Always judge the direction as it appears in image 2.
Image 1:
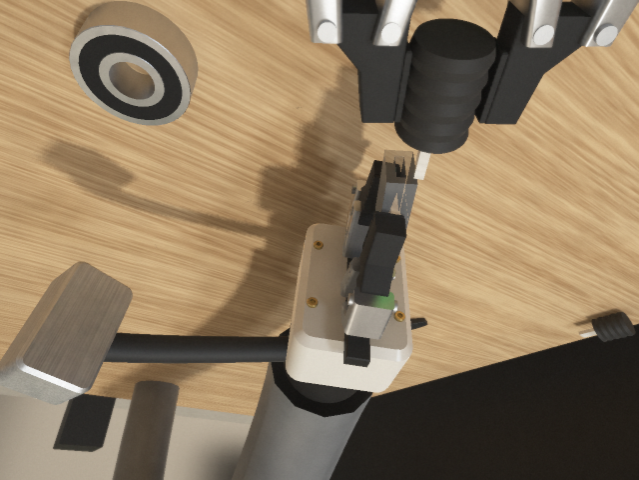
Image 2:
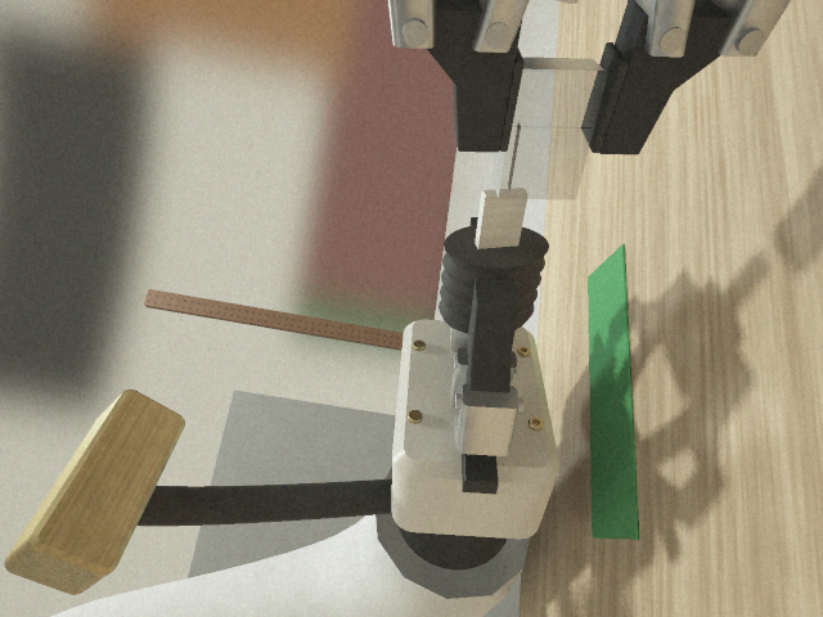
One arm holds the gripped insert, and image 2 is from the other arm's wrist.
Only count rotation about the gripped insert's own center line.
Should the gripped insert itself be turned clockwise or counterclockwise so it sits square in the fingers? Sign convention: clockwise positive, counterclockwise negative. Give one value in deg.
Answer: 13.9
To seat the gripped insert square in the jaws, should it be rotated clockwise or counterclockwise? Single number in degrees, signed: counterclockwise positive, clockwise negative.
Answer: -13.9
